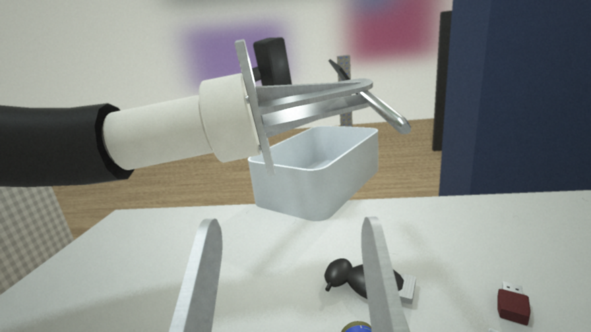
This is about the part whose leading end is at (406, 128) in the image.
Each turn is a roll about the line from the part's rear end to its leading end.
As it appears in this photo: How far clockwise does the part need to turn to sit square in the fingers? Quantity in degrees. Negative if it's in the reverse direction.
30

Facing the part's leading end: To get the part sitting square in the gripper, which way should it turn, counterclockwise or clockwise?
Clockwise

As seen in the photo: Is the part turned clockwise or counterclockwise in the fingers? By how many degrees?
Counterclockwise, 30°

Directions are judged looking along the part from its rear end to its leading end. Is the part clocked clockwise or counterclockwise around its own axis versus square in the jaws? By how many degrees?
Clockwise, 30°
